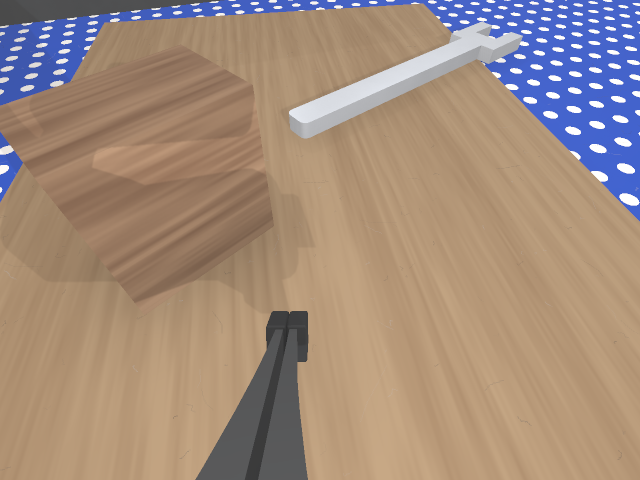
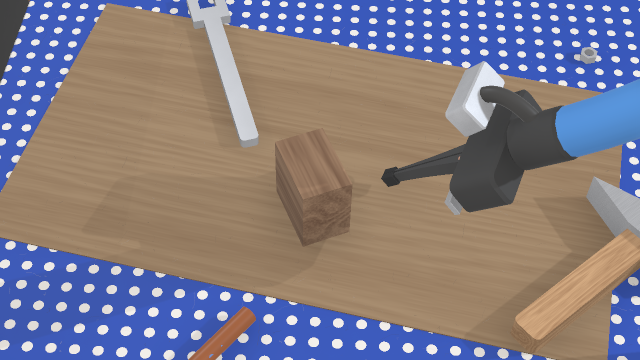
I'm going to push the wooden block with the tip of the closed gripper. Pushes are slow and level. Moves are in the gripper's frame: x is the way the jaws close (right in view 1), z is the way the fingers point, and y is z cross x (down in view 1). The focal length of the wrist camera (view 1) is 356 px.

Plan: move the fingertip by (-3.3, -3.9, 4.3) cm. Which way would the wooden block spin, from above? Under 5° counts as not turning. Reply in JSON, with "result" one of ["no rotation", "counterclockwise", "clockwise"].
{"result": "counterclockwise"}
